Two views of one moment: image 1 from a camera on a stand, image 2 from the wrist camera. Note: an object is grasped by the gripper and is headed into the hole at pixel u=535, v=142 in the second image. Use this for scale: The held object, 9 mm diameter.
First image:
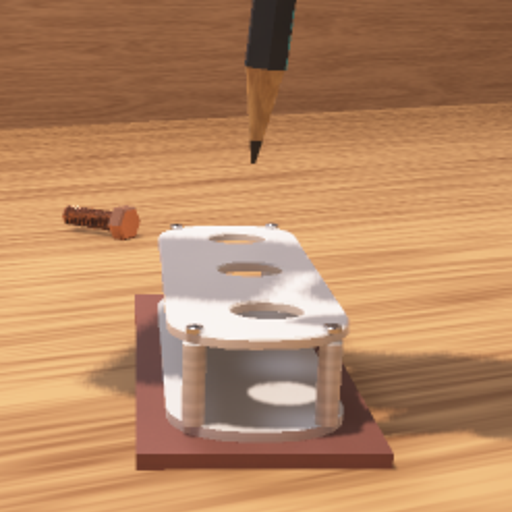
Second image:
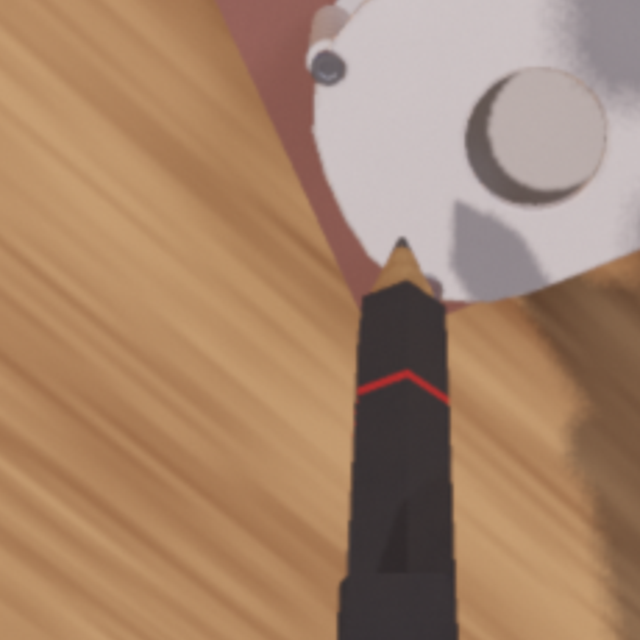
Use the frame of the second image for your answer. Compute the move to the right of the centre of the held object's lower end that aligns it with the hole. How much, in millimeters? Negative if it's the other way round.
15.6
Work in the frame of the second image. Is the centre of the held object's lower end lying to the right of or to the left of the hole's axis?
Left
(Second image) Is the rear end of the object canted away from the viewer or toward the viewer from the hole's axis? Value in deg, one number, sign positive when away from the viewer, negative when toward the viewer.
5
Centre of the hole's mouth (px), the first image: (267,309)
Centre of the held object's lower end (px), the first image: (253,163)
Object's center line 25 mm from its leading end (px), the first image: (270,29)
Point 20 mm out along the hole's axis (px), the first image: (271,218)
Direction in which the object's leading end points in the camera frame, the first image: [-0.08, 0.90, 0.44]
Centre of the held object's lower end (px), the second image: (402,240)
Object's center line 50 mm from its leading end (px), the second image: (400,507)
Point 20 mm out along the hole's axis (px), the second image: (548,195)
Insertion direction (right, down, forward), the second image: [-0.04, -0.50, 0.87]
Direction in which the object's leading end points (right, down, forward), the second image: [-0.03, -0.58, 0.81]
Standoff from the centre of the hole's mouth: 33.5 mm
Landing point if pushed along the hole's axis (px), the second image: (400,144)
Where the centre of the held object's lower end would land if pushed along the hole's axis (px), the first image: (247,326)
